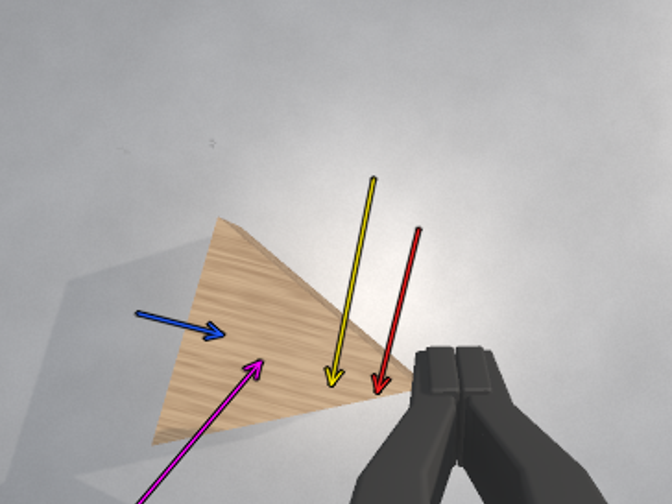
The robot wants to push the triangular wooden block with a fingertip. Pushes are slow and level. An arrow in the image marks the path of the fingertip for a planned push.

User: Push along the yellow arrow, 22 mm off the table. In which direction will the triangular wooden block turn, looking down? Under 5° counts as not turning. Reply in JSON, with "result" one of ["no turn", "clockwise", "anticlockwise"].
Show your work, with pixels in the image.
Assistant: The push goes from (373, 178) to (331, 384).
In the image, it goes mostly down.
The center of mass is at (273, 344). Projected to the push's height, it's at (269, 346).
The push's line passes right of the center of mass.
Pushing down, right of the center of mass, turns it clockwise.
Answer: {"result": "clockwise"}
